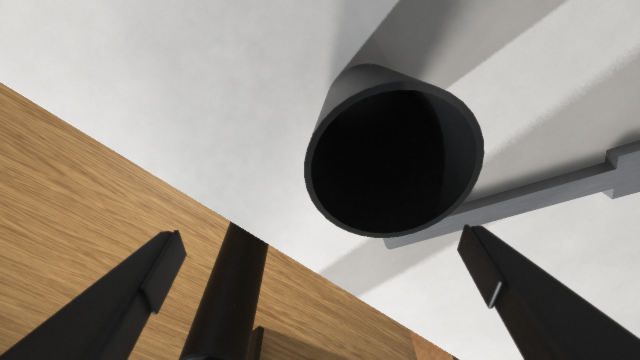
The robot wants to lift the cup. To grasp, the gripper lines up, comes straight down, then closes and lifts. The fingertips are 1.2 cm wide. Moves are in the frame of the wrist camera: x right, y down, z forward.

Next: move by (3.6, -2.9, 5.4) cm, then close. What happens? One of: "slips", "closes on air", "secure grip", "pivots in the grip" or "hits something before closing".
secure grip

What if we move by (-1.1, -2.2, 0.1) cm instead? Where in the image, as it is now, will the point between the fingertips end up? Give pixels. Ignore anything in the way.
(290, 176)

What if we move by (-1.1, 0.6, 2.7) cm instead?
(296, 241)

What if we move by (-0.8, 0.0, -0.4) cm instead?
(298, 243)

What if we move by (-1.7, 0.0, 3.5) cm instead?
(283, 224)

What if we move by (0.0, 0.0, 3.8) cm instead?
(321, 223)

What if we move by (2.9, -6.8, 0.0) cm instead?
(406, 40)

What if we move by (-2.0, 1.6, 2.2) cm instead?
(274, 267)

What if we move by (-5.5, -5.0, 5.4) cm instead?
(214, 123)
